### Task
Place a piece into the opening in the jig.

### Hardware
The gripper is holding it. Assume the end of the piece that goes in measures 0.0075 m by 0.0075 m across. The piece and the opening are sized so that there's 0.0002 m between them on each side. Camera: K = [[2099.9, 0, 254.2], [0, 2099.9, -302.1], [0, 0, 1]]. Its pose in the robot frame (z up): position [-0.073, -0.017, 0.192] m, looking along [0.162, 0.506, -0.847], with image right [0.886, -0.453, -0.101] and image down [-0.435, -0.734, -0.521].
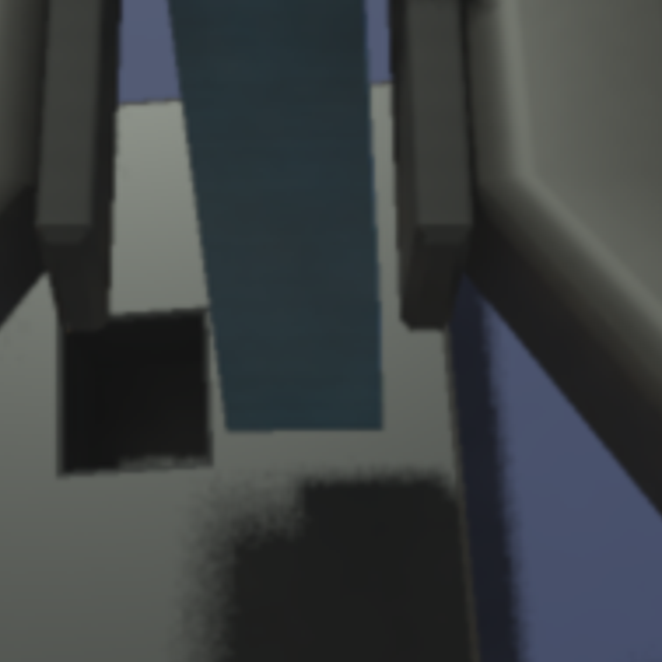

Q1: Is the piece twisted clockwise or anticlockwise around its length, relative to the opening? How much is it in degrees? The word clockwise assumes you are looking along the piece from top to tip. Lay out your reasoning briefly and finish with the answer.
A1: Across its tip, its midline runs from [239, 368] to [372, 366]
Matched to the opening, that would run from [239, 371] to [372, 364]
So it's rolled about 2° clockwise
Answer: 2° clockwise

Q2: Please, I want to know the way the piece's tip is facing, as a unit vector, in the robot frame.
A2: [-0.18, -0.28, -0.94]

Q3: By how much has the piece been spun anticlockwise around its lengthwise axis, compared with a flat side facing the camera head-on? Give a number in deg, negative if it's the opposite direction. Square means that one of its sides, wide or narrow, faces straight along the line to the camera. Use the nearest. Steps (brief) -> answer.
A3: Across its tip, its midline runs from [239, 368] to [372, 366]
Square to the camera, that would run from [239, 373] to [372, 361]
So it's rolled about 5° clockwise
Answer: -5

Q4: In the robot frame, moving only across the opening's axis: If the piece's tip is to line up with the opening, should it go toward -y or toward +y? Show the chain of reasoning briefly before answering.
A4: Move to the right ≈ -10.3 mm, along [0.89, -0.46, 0.00]
Move toward the bottom of the picture ≈ -1.9 mm, along [-0.46, -0.89, 0.00]
y: -10.3 × -0.46 + -1.9 × -0.89 = 6.4 mm
Answer: +y

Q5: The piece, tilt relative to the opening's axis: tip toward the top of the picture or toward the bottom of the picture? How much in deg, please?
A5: 19° down

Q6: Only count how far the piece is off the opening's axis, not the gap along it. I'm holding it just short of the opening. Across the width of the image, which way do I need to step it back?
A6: To the left.

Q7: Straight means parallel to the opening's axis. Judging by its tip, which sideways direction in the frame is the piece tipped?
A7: Left

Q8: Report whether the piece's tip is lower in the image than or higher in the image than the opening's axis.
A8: Lower

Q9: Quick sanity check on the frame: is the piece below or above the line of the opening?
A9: Below

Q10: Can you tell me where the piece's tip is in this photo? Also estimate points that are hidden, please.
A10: [305, 367]

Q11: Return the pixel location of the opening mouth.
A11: [133, 390]

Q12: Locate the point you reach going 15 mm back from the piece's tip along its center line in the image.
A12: [288, 172]

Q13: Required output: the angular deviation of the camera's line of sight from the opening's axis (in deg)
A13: 16

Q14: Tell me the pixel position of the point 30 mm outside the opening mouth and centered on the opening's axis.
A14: [26, 218]

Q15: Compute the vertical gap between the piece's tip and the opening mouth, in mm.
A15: 11.6

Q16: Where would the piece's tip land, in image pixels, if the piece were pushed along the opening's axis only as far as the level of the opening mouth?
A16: [323, 422]
